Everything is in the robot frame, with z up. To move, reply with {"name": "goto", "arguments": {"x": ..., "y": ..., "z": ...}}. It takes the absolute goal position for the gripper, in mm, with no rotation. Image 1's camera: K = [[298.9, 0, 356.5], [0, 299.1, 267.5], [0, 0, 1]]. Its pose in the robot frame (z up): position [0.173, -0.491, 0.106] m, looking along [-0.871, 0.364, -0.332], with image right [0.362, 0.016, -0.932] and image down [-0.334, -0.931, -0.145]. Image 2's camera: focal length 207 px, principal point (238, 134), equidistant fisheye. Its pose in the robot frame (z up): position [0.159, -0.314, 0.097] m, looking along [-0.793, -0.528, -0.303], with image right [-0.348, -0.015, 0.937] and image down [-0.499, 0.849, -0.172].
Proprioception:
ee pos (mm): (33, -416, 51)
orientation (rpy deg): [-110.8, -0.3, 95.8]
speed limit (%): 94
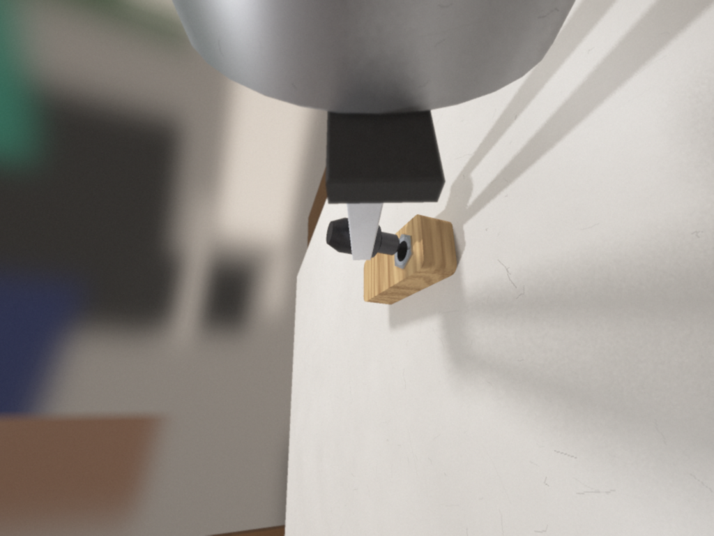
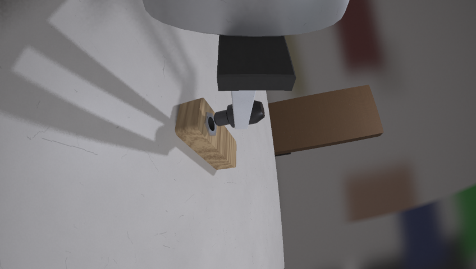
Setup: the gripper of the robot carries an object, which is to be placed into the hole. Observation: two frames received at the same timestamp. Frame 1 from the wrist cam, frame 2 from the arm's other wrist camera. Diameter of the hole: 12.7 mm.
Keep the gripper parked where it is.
{"name": "goto", "arguments": {"x": 33, "y": -416, "z": 51}}
